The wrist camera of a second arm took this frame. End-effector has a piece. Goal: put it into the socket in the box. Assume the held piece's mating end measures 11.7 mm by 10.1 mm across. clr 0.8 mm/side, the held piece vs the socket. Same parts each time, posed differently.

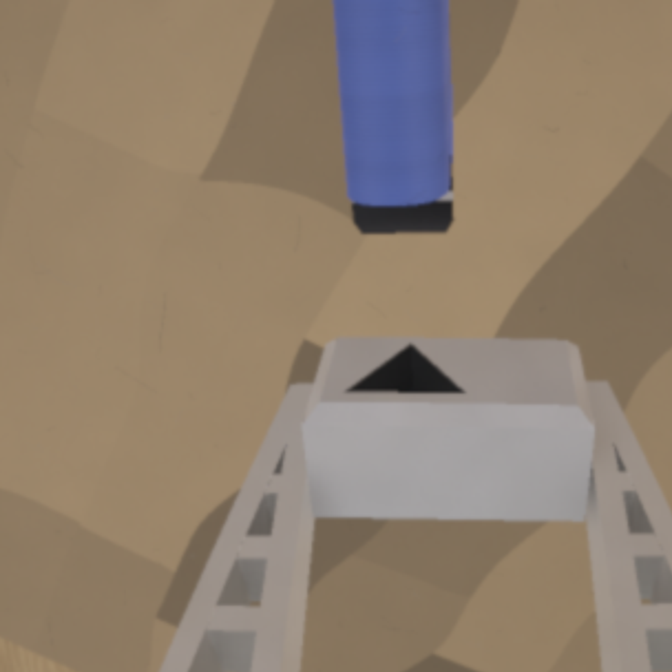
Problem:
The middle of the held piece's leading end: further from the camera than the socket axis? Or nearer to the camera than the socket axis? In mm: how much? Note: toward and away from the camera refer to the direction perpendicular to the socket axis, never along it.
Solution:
Further, 5.0 mm
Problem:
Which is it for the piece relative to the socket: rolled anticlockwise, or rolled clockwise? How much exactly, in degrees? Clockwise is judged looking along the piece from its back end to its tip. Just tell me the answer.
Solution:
Clockwise, 1°
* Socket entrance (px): (406, 375)
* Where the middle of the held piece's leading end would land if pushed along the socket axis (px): (409, 356)

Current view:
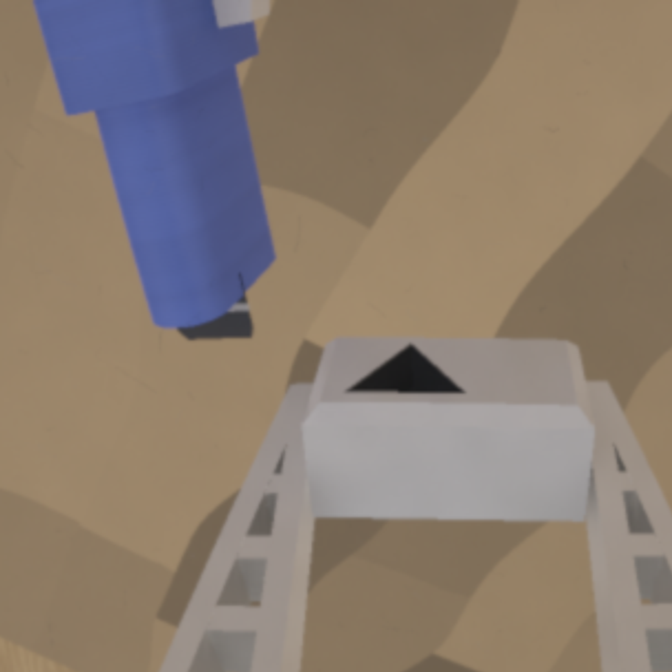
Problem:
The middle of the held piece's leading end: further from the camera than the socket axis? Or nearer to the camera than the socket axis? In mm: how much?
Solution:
Further, 15.6 mm
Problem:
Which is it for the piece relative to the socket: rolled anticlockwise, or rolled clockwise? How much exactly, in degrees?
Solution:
Clockwise, 11°
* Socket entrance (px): (406, 375)
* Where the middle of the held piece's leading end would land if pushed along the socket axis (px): (229, 337)

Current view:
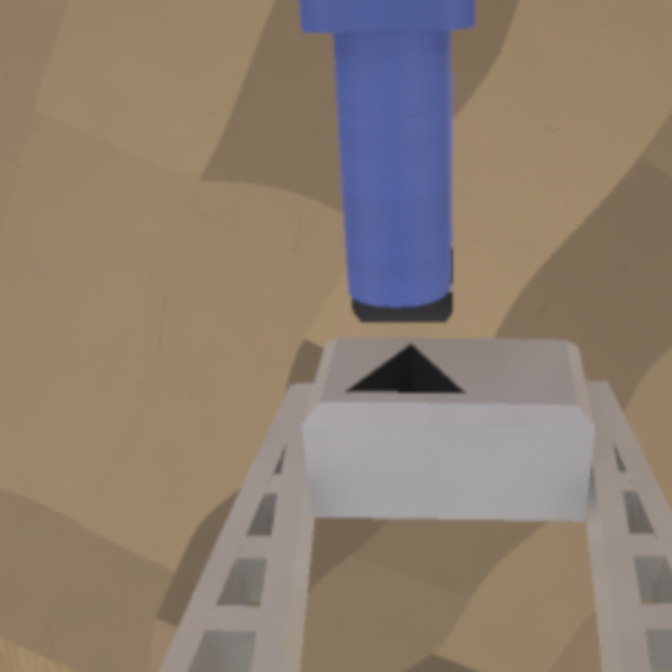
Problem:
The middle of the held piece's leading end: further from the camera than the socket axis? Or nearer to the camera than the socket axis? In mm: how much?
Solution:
Nearer, 0.1 mm
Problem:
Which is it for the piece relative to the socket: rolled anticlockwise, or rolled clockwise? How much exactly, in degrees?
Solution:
0°
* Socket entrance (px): (406, 375)
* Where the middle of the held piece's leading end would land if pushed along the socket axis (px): (406, 375)

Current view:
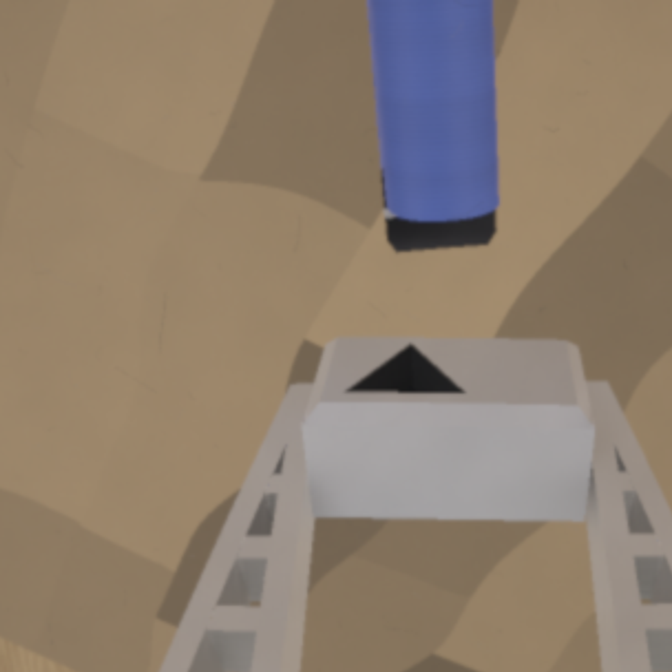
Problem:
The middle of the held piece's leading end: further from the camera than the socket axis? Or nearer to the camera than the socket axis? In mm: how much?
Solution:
Nearer, 4.2 mm
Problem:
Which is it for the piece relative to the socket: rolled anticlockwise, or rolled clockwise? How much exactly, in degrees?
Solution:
Anticlockwise, 8°
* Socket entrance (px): (406, 375)
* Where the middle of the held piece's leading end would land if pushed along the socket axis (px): (440, 391)

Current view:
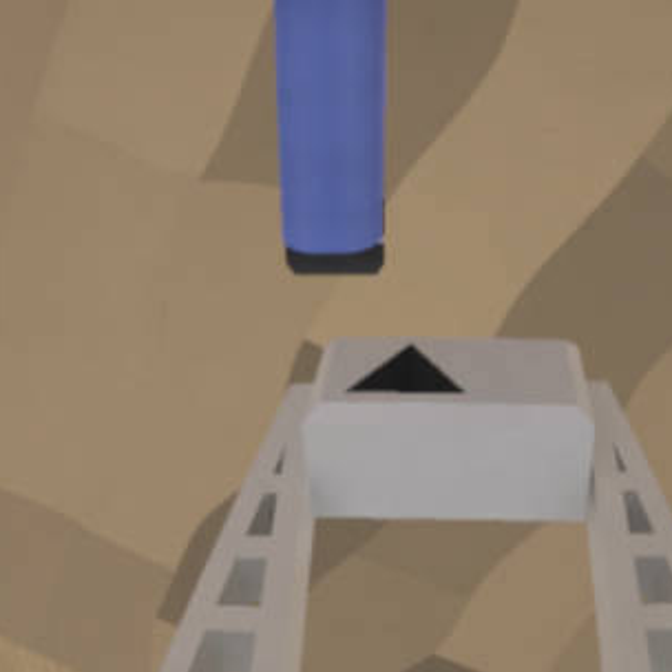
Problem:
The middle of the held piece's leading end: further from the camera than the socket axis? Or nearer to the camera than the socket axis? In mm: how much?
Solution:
Further, 5.2 mm
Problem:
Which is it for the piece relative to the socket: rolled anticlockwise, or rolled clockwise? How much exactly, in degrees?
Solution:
Anticlockwise, 4°
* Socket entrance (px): (406, 375)
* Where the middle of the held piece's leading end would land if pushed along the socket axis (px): (343, 358)
